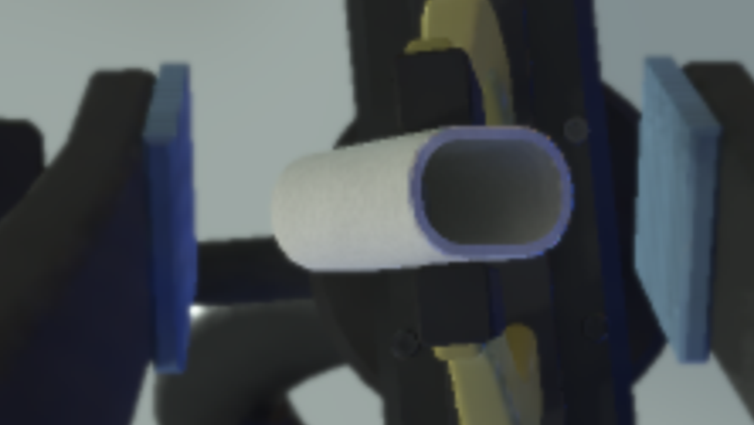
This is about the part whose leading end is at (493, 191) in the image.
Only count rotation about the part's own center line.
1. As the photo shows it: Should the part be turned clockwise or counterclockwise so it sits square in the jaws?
counterclockwise
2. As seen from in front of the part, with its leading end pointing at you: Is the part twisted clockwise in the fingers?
yes
